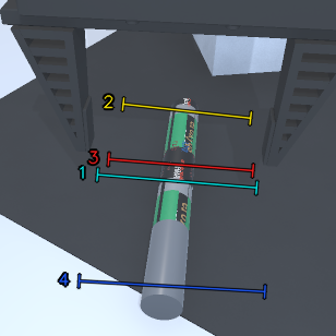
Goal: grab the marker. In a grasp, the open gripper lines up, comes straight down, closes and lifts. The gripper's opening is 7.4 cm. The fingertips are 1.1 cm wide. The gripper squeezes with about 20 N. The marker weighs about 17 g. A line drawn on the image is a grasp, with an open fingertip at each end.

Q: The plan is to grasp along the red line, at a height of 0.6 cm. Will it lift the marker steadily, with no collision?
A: Yes.
